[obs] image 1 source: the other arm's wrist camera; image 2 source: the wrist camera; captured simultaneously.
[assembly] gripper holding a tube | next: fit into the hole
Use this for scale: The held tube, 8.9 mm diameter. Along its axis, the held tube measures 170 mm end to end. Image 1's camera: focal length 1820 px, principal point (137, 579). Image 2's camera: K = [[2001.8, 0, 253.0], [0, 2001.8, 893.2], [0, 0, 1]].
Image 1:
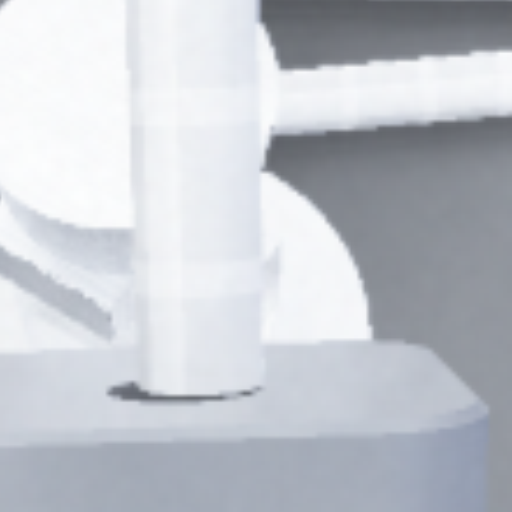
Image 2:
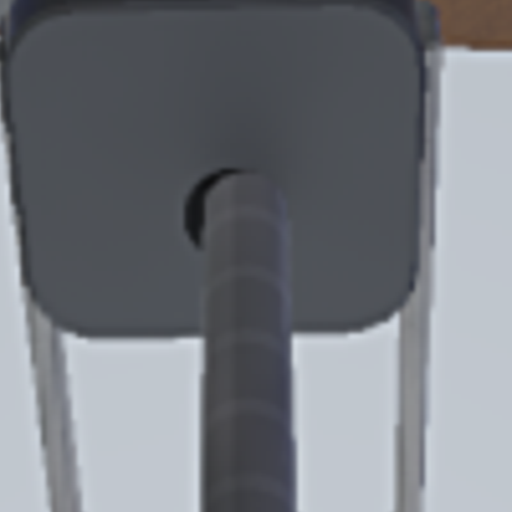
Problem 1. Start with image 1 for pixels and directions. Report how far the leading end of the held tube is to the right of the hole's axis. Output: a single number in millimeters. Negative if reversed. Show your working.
Tip at (201, 383), hole at (184, 389)
Gap along the axis ≈ 0.2 mm
Pushed straight in, it lands at (201, 387)
Its miss has a component of 17.0 px to the right
Scale that way ≈ 14.22 px/mm
Offset = 17.0 / 14.22 = 1.2 mm
=> 1.2
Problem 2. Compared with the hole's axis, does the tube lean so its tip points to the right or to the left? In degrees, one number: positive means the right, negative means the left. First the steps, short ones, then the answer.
Tip at (201, 383)
20 mm back along its center line: (193, 90)
If it were straight, that would be at (193, 90)
The difference has a component of 0.4 px to the right
At about 14.82 px/mm, that's 0.4 / 14.82 = 0.0 mm
Its tail end leans asin(0.0 / 20) = 0° that way
=> 0
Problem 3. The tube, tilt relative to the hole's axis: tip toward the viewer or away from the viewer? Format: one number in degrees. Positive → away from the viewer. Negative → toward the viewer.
1
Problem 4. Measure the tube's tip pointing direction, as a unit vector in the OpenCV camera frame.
[0.03, 0.96, 0.28]
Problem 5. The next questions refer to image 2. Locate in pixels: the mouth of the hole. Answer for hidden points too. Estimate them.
(234, 216)
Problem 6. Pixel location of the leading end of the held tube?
(245, 211)
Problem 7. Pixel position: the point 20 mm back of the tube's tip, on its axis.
(246, 316)
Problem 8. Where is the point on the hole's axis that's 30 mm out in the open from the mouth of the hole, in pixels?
(234, 374)
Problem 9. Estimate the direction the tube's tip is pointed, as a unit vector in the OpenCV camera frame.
[-0.01, -0.75, 0.66]
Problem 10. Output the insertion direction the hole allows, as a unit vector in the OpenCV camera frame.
[-0.01, -0.74, 0.68]
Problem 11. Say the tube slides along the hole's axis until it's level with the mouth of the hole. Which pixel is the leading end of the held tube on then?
(245, 210)
